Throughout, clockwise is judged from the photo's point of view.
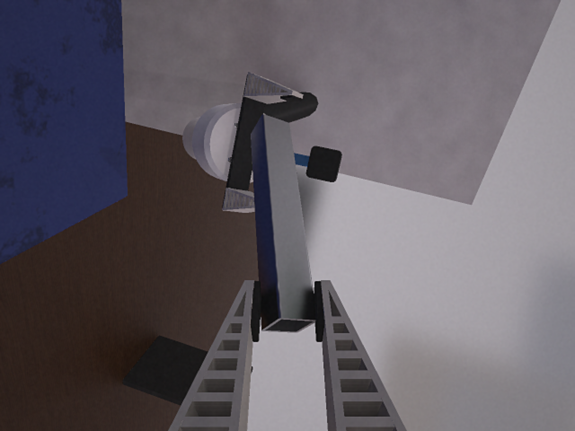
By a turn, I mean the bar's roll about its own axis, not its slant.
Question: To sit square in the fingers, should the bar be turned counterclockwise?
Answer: Yes
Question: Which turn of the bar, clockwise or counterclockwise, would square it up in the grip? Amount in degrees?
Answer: 28 degrees counterclockwise
